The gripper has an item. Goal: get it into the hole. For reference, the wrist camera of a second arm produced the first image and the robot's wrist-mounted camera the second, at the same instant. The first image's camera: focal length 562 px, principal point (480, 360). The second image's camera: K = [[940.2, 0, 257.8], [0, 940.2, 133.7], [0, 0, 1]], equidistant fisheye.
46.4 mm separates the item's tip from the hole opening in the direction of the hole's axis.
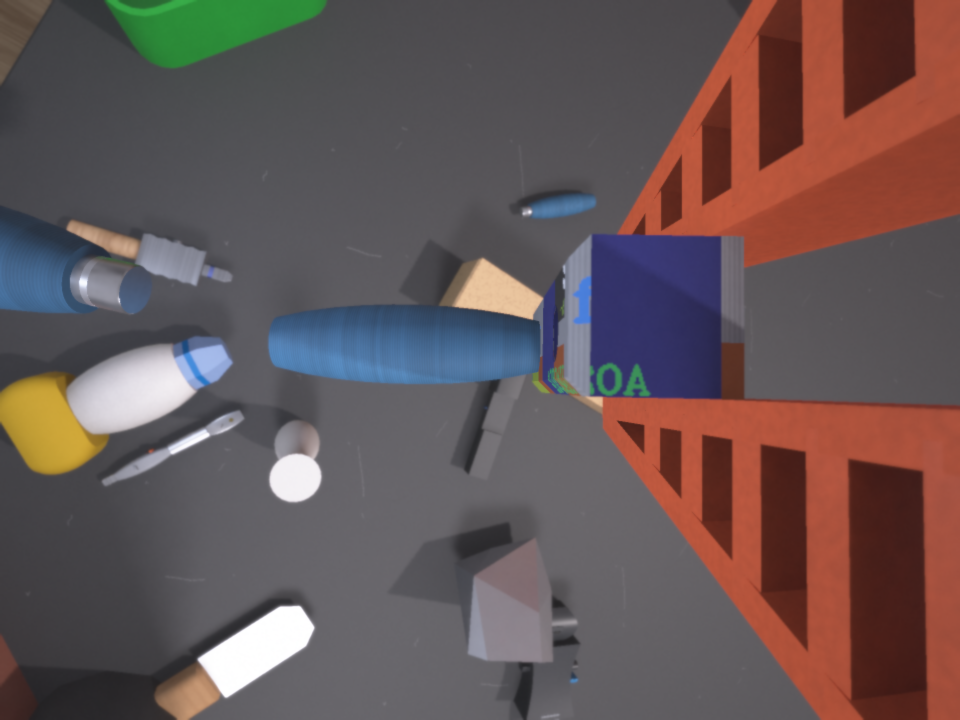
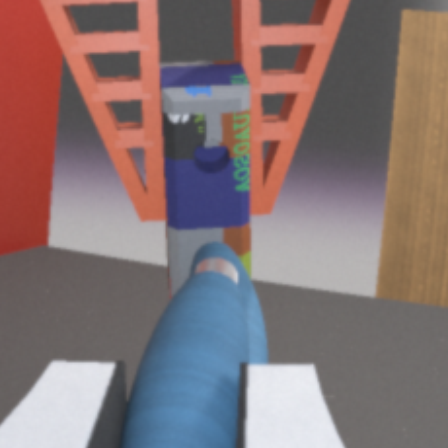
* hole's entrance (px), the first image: (554, 333)
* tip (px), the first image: (136, 290)
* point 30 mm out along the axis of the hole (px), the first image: (294, 329)
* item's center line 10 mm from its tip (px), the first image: (49, 269)
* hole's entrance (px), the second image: (211, 157)
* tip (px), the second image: (216, 275)
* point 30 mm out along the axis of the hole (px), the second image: (230, 238)
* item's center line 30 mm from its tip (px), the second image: (182, 426)
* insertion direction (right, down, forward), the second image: [-0.14, -0.37, 0.92]
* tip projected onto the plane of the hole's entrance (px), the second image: (190, 139)
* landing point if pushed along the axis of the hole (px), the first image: (559, 297)

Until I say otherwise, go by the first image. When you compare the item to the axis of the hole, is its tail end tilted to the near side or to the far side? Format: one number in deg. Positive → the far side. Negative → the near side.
2

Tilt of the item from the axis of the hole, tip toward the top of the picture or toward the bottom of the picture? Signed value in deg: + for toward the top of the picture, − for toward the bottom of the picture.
-12

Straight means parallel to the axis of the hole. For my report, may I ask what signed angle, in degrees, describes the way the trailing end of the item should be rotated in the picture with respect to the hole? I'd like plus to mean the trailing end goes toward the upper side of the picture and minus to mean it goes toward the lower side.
-12°

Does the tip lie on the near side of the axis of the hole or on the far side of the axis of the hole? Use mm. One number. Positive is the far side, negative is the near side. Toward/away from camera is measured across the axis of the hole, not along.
-3

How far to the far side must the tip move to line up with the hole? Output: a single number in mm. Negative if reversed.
3
